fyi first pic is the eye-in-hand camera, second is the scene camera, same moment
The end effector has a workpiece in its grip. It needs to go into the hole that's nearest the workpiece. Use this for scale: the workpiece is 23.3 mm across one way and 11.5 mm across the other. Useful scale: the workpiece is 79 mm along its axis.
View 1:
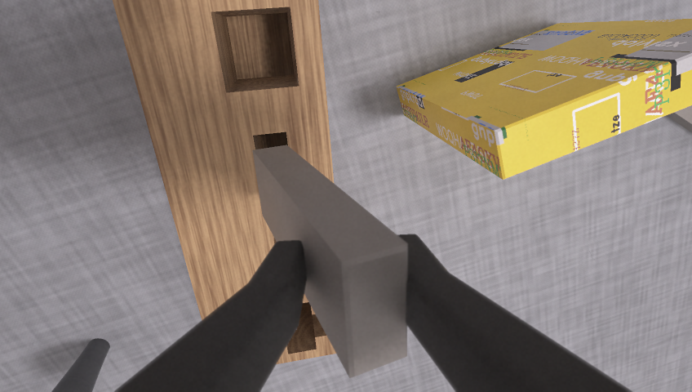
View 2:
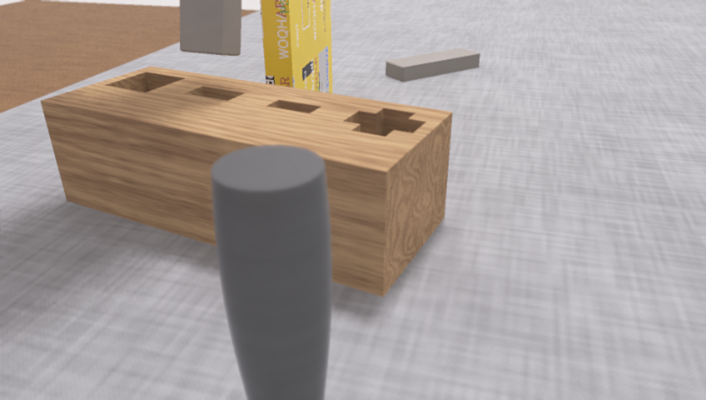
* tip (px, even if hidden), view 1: (273, 180)
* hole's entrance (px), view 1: (274, 164)
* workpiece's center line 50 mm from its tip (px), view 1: (321, 241)
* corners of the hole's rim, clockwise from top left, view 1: (252, 135), (286, 131), (294, 191), (262, 195)
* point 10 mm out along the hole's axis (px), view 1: (274, 173)
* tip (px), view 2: (210, 53)
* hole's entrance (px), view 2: (214, 93)
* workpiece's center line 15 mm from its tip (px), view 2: (210, 16)
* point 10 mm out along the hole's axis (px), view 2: (212, 70)
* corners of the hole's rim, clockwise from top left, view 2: (184, 93), (202, 86), (245, 93), (227, 100)
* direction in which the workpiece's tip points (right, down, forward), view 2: [-0.07, 0.96, 0.25]
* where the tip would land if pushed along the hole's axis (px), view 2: (214, 93)
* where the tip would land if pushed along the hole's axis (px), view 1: (274, 164)
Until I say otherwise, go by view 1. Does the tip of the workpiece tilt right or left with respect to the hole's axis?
left
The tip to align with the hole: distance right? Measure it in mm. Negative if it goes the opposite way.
0
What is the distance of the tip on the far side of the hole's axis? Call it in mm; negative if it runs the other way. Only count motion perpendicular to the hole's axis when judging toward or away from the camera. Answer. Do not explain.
0
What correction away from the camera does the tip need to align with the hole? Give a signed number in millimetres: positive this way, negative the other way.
0
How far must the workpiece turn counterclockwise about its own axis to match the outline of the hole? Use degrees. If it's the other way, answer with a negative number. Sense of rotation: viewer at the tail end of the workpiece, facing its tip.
1
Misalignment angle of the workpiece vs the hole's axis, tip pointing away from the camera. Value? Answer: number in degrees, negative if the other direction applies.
4
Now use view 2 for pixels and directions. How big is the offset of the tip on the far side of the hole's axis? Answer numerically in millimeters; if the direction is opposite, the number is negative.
0
